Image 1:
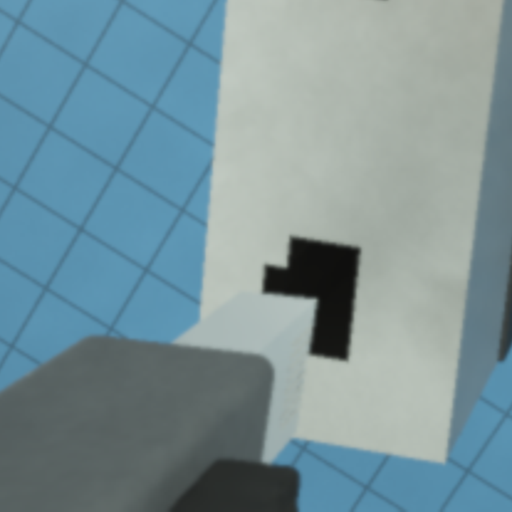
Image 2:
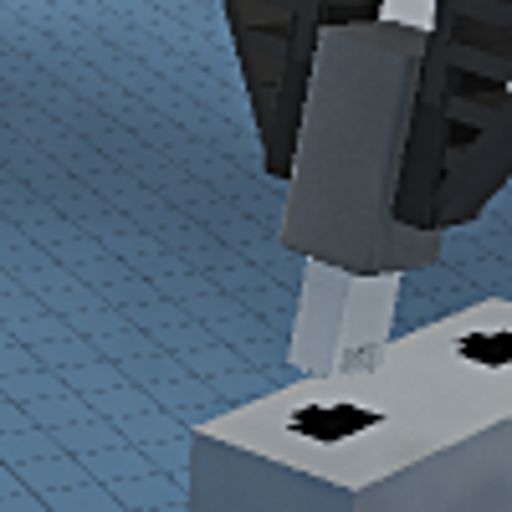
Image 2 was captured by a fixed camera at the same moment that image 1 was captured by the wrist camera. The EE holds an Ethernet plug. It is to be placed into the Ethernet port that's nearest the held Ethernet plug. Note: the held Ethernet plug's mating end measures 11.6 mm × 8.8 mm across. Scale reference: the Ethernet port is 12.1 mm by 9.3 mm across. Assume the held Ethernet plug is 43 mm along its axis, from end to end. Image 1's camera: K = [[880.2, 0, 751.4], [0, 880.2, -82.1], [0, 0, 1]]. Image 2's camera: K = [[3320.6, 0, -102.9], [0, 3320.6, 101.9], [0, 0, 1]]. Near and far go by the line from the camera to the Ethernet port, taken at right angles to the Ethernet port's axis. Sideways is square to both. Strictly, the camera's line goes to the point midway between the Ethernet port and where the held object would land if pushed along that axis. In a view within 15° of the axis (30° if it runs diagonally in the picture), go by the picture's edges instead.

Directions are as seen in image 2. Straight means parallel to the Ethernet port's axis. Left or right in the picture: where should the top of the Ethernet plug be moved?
Left

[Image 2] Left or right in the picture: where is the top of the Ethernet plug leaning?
Right

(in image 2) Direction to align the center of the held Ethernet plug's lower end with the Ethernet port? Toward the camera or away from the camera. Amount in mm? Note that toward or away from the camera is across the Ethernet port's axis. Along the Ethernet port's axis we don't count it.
away, 0.8 mm

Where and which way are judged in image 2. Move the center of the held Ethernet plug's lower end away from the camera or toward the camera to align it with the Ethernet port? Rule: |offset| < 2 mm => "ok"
ok

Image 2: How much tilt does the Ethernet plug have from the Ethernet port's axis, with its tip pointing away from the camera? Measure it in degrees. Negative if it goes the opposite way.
-5

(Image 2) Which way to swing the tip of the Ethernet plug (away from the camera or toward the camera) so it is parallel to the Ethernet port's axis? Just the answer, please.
away
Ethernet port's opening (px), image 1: (319, 299)
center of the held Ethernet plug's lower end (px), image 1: (269, 360)
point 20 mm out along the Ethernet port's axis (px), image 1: (179, 445)
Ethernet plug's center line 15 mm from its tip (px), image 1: (163, 461)
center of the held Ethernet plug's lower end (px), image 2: (334, 366)
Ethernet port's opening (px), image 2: (336, 422)
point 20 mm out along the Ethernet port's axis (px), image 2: (345, 277)
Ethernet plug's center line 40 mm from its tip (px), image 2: (396, 64)
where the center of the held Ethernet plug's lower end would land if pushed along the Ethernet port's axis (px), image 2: (330, 425)
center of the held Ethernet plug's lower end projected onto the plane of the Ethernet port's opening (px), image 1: (317, 309)
